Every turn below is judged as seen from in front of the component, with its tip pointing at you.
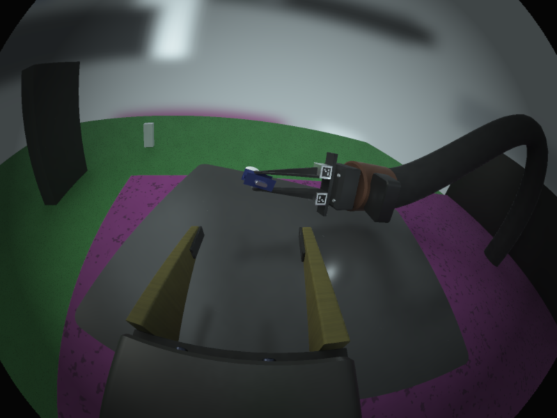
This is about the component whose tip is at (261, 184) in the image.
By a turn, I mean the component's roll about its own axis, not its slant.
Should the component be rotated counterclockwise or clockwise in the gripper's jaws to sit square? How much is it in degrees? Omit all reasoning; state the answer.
counterclockwise, 15 degrees
